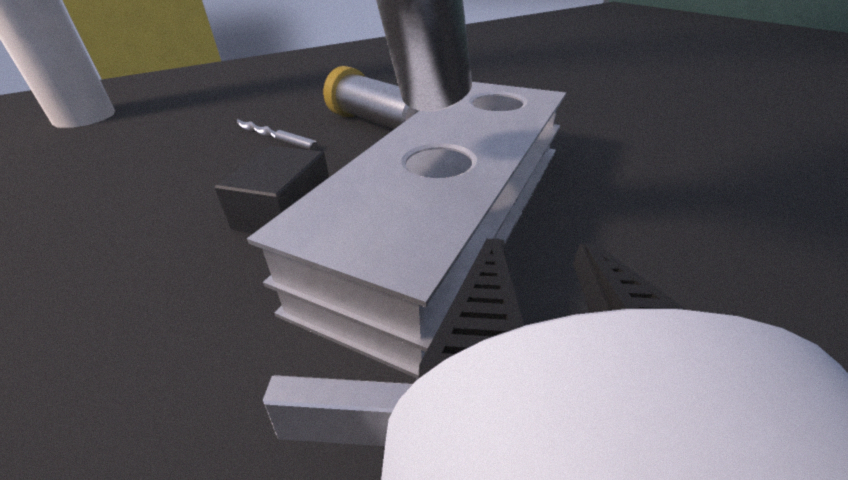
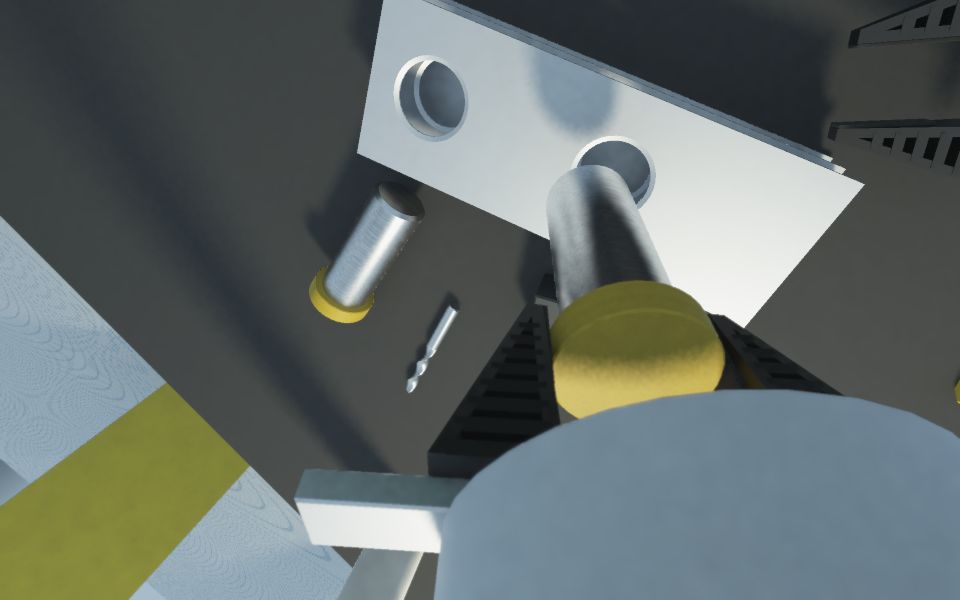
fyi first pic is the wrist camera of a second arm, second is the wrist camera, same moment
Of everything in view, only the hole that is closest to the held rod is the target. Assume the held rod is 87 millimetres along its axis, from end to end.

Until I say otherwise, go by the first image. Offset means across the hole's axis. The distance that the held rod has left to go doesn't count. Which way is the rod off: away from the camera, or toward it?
away
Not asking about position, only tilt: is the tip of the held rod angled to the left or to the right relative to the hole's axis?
right
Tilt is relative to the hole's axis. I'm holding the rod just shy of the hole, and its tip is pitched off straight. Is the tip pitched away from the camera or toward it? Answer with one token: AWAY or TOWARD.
AWAY
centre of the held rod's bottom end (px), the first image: (437, 92)
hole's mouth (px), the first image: (438, 159)
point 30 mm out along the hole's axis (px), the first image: (438, 93)
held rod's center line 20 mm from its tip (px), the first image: (428, 47)
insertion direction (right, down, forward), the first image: [0.04, 0.80, 0.60]
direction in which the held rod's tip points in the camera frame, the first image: [0.20, 0.62, 0.76]
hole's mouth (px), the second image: (611, 179)
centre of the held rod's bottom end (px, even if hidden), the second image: (586, 202)
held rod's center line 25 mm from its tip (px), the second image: (596, 236)
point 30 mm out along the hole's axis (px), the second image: (604, 202)
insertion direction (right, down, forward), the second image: [0.30, -0.48, 0.82]
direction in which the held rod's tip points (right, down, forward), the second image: [0.05, -0.61, 0.79]
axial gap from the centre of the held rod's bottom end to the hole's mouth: 28.1 mm
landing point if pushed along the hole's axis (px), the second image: (594, 180)
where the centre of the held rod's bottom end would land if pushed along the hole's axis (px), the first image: (437, 153)
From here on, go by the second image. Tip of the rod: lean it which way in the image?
Right
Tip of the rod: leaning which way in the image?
Left
